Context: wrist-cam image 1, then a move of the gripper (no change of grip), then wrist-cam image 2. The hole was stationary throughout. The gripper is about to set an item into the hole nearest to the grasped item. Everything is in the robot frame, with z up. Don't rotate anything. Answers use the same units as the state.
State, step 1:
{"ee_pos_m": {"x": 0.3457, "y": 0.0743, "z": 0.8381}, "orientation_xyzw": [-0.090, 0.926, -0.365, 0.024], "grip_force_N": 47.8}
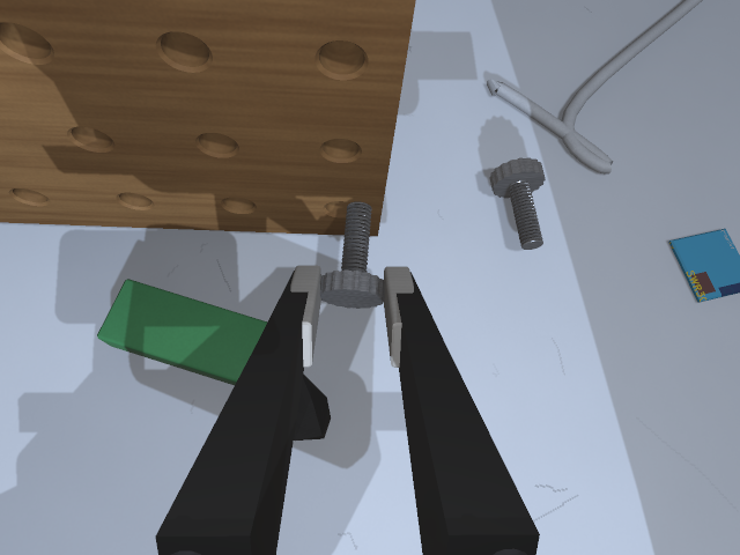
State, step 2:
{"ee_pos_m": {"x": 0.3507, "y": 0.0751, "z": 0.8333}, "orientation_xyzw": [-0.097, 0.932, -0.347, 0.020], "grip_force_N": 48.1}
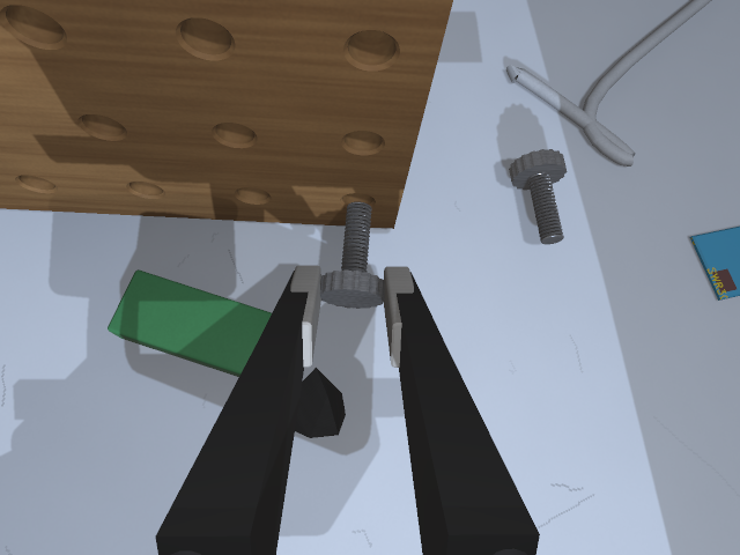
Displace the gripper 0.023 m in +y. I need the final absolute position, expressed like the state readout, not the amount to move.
{"x": 0.3507, "y": 0.0981, "z": 0.8333}

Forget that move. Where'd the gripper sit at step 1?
{"x": 0.3457, "y": 0.0743, "z": 0.8381}

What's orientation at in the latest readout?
[-0.097, 0.932, -0.347, 0.020]
